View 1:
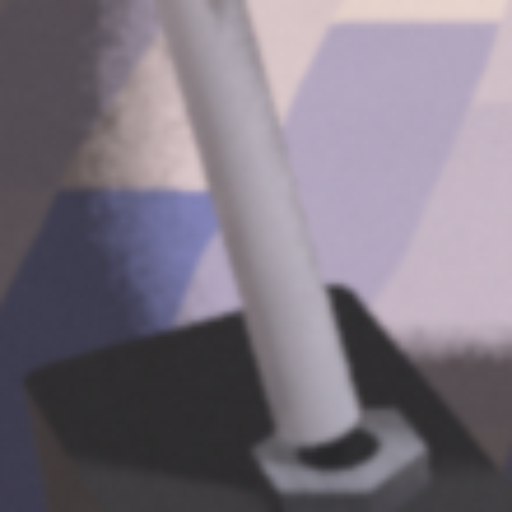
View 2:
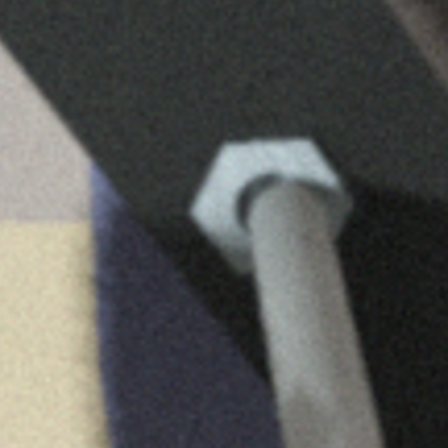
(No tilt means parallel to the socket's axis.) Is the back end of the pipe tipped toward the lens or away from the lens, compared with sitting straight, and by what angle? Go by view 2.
Toward the lens, 2°
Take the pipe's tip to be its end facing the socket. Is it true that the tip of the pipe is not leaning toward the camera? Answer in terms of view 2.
Yes
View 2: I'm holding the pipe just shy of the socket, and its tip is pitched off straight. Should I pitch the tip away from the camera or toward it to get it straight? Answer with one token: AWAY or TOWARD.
TOWARD
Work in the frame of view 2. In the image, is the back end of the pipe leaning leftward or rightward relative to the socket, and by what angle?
Rightward, 6°
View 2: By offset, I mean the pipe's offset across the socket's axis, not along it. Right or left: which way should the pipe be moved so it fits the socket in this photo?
left
